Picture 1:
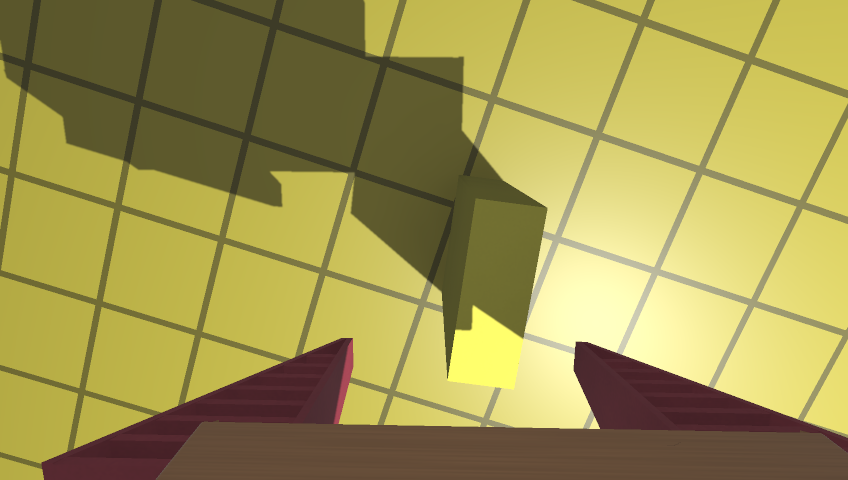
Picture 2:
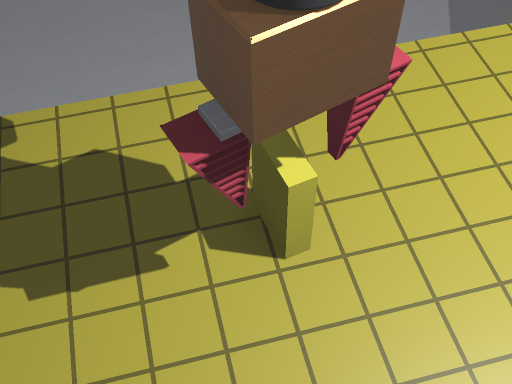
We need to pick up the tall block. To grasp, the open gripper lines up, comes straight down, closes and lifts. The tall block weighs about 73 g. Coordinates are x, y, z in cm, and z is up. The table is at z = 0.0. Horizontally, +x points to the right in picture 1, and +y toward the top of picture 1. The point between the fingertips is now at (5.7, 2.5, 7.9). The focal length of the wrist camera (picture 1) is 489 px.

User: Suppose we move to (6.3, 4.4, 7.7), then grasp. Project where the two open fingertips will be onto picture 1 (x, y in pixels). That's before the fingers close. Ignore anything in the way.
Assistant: (375, 286) and (600, 289)

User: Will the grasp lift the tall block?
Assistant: Yes
